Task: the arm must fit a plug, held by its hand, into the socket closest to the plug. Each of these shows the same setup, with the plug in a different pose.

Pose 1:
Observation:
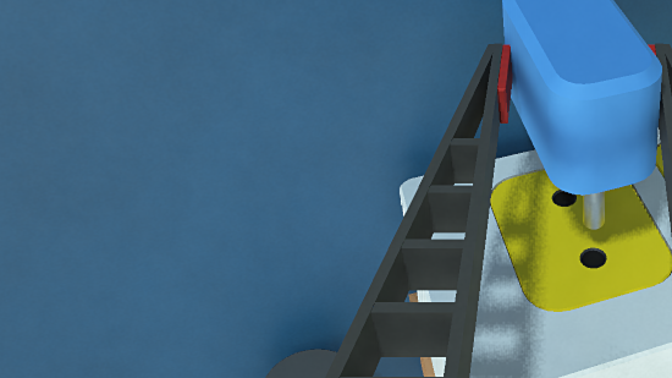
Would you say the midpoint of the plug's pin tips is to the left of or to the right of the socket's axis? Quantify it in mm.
0.0 mm
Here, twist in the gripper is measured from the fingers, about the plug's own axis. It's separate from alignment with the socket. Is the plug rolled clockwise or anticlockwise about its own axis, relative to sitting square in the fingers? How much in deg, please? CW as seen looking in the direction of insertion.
20° anticlockwise
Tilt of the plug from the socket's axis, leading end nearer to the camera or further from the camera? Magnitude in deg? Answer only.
0°
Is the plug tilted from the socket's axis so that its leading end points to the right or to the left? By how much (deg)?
0°
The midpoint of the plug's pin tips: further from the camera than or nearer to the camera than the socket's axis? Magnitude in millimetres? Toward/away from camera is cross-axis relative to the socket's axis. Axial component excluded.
0.0 mm
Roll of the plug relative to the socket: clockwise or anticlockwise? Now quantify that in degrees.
0°

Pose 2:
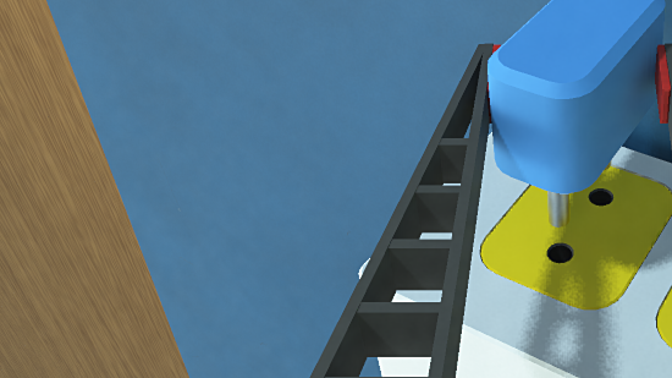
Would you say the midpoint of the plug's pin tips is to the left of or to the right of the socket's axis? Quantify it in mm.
0.1 mm left
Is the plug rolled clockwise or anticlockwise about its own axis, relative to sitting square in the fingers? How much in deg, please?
28° clockwise
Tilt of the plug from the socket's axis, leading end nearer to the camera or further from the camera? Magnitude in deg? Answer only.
1° further
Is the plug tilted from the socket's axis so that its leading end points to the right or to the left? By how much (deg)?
0°
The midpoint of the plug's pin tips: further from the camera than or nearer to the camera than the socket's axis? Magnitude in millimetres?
0.1 mm nearer
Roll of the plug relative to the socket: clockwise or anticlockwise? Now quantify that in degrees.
0°

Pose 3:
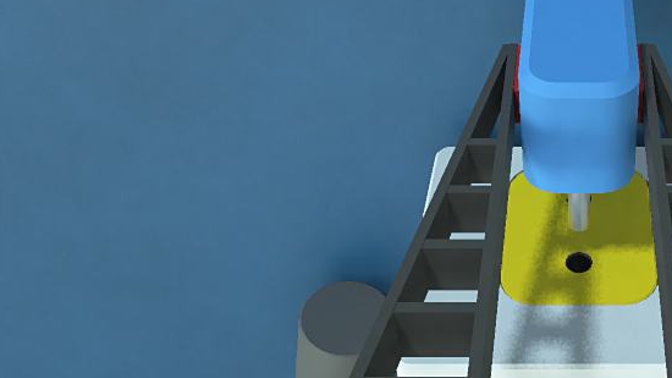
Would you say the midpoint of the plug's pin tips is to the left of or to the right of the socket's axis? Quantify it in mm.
0.0 mm
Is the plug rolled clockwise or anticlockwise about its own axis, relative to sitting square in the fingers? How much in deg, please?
0°
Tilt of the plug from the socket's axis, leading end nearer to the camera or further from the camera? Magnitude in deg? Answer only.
0°
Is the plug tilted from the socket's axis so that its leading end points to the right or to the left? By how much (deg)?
0°
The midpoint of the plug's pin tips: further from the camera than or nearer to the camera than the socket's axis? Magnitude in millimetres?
0.0 mm
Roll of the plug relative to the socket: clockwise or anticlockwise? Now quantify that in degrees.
0°
